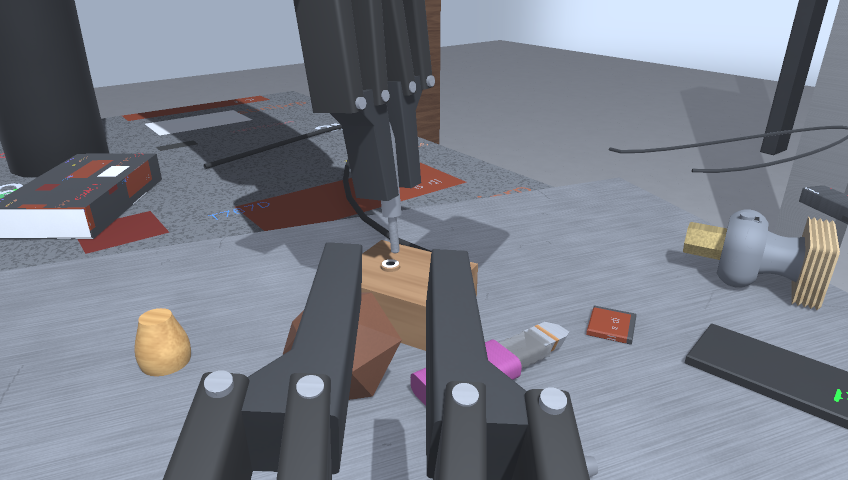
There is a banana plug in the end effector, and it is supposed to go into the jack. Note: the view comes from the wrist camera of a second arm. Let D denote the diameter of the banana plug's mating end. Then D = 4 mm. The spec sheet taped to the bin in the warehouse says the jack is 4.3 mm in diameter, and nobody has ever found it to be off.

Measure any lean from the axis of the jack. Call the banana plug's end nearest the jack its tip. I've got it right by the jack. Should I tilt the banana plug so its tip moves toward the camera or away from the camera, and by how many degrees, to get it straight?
Tip away from the camera, 8°

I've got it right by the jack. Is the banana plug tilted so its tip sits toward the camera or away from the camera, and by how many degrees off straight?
Tip toward the camera, 8°

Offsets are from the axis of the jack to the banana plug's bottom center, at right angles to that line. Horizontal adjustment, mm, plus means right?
-3 mm

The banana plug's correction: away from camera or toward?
Away from the camera.

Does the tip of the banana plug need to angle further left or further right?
Further left

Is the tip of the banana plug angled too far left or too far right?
Too far right

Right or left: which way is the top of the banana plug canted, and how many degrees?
Left, 4 degrees
